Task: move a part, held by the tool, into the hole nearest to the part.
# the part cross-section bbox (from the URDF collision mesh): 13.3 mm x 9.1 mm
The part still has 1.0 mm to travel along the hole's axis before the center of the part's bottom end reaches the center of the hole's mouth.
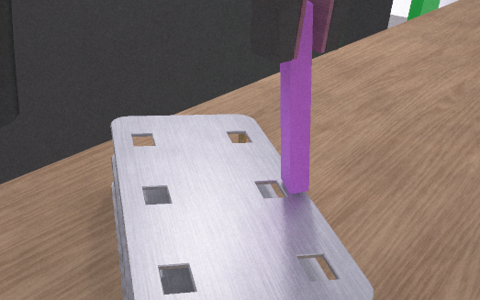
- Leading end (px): (294, 185)
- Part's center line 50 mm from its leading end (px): (295, 88)
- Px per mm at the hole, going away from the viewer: 1.1
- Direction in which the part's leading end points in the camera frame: [0.08, 0.86, 0.51]
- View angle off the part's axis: 56 degrees
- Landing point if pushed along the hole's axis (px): (294, 187)
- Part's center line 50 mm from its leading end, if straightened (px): (310, 84)
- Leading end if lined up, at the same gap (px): (270, 187)
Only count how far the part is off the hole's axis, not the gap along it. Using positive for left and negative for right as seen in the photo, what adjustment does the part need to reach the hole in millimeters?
+10.8 mm
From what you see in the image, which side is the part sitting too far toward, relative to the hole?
The right
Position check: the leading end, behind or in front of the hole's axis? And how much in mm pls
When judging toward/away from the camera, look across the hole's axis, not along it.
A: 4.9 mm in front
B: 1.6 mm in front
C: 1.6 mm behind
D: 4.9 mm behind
D
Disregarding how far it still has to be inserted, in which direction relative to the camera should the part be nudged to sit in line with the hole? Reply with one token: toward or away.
toward
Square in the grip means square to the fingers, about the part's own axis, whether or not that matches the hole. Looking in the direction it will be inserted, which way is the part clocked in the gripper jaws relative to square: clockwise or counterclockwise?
Clockwise
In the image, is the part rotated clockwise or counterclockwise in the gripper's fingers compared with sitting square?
clockwise
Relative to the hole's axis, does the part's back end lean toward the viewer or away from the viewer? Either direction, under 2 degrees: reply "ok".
Toward
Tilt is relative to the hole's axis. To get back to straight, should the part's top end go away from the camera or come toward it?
Away
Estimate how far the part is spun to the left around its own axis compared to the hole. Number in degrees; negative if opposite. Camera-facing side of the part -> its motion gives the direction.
1
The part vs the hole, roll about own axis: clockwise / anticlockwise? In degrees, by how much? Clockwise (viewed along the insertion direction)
Clockwise, 1 degree
